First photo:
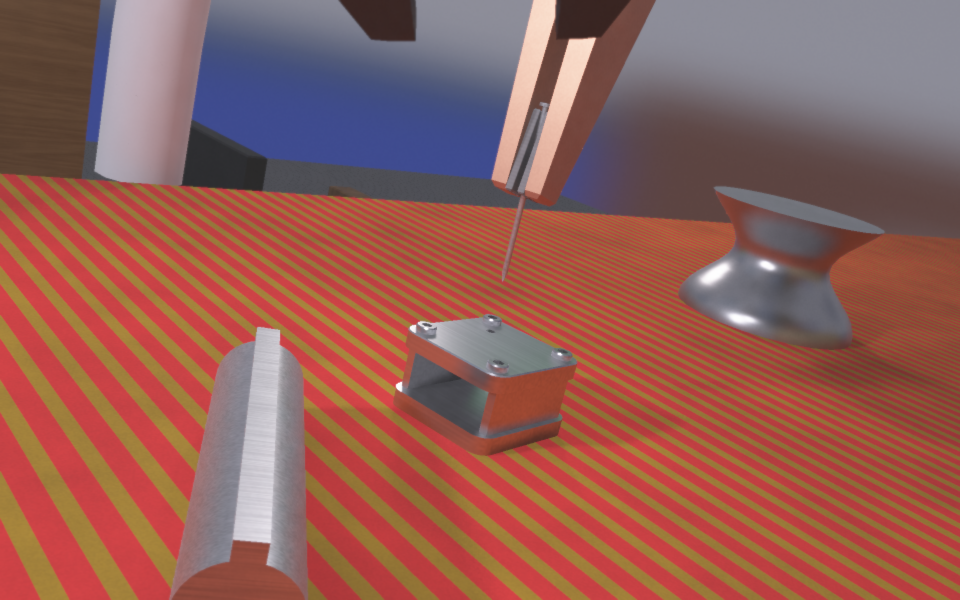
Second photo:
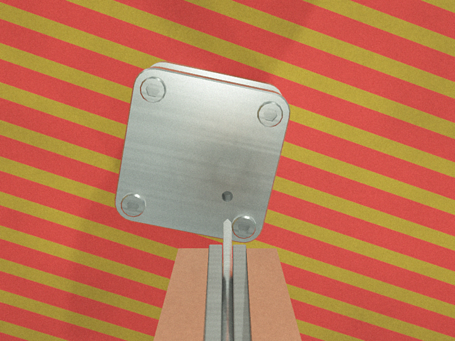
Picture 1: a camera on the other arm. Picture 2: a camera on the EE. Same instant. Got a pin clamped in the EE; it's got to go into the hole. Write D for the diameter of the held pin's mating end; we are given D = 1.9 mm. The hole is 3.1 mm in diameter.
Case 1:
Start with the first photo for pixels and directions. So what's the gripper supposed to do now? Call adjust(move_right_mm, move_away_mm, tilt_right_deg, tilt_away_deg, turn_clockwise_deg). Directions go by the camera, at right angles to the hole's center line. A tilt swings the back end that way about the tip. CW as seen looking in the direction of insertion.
adjust(0.0, -0.2, 0, -1, 0)
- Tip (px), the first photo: (502, 281)
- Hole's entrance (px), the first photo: (490, 331)
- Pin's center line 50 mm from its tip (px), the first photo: (539, 131)
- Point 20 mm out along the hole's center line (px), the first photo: (504, 274)
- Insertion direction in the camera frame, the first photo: [-0.22, 0.94, 0.27]
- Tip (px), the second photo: (227, 219)
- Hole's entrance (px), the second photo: (227, 196)
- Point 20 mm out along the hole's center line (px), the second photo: (226, 222)
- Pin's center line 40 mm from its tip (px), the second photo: (227, 307)
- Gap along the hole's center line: 18 mm
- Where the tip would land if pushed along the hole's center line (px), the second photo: (227, 196)
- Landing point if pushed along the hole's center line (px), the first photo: (490, 331)
